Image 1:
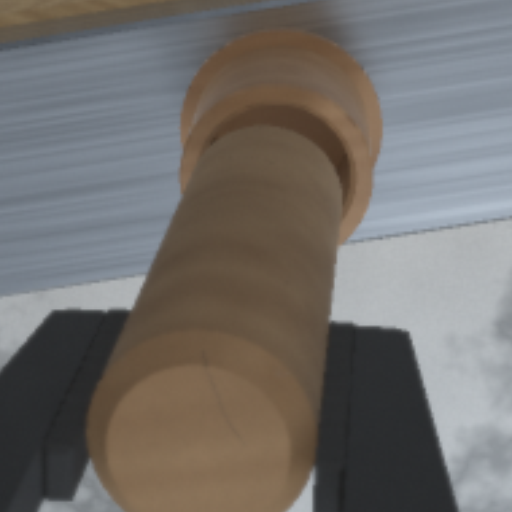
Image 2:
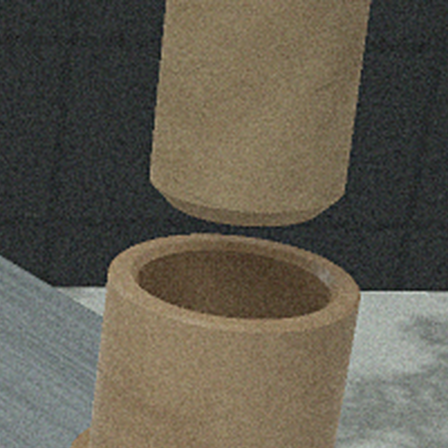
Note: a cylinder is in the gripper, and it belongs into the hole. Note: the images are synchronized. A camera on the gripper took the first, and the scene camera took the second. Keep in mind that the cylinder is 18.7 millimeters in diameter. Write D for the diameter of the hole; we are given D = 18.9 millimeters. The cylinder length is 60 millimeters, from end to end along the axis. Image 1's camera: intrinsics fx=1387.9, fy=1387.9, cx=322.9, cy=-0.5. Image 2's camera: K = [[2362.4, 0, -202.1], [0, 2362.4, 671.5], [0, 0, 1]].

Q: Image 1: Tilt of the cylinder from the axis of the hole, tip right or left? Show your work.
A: Tip at [266, 194]
50 mm back along its center line: [214, 390]
If it were straight, that would be at [243, 391]
The difference has a component of 28.9 px left
At about 11.62 px/mm, that's 28.9 / 11.62 = 2.5 mm
Its back end leans asin(2.5 / 50) = 3° that way, so its tip points right
Answer: Right
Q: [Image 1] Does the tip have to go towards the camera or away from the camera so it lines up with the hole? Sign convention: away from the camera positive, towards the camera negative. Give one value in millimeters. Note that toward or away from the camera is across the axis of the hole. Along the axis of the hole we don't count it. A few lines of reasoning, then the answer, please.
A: Image 1: tip at [266, 194], hole at [276, 178]
Image 2: tip at [244, 202], hole at [234, 278]
Let g be the gap along the axis, d the offset away from image 1's camera, and s the offset to the right in image 1
s ≈ -1.0 mm
In image 1 it looks 2.1 mm out along the axis: 0.33 g + 0.94 d + 0.01 s = 2.1
In image 2 it looks 7.3 mm out along the axis: 0.93 g - 0.16 d - 0.32 s = 7.3
Solving: g = 7.4 mm, d = -0.4 mm
Answer: 0.4
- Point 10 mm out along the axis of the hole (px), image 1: [273, 205]
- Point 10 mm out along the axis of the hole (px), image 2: [248, 181]
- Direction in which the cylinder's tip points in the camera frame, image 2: [-0.02, 0.88, 0.48]
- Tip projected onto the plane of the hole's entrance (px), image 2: [233, 274]
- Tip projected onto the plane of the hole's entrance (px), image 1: [268, 174]
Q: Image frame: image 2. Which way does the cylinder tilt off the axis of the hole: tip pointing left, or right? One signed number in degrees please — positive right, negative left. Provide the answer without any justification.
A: 1
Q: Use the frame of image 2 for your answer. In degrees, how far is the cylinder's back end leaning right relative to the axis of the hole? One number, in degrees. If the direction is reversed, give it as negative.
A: -1
